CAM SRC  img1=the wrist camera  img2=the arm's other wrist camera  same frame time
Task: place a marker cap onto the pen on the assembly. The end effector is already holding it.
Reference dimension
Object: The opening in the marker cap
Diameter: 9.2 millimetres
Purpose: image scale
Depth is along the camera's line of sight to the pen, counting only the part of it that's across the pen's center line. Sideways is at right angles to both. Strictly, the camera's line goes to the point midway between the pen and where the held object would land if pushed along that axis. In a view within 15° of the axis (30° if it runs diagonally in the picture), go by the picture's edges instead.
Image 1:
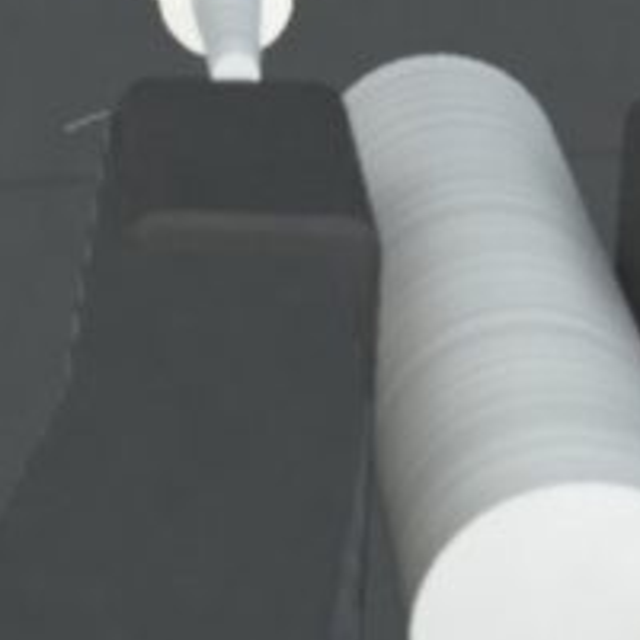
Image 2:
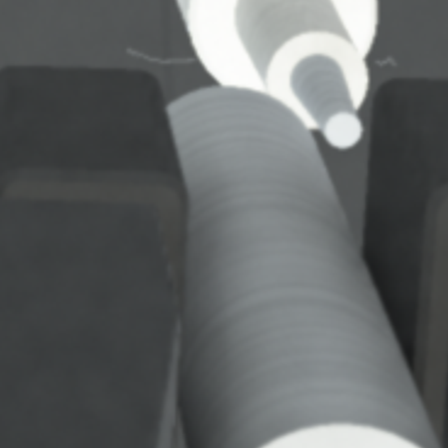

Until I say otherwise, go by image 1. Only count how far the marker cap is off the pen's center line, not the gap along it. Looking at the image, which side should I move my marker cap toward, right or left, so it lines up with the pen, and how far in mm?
Left, 9 mm
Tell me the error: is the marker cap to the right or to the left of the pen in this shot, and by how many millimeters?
To the right, 9 millimeters
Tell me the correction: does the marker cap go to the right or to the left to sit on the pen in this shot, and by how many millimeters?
To the left, 9 millimeters
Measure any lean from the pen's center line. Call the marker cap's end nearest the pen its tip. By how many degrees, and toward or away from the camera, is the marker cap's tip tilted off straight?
2.7 degrees, away from the camera.
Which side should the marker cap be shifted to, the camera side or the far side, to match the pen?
The camera side, 3 mm.
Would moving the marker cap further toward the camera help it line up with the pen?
Yes
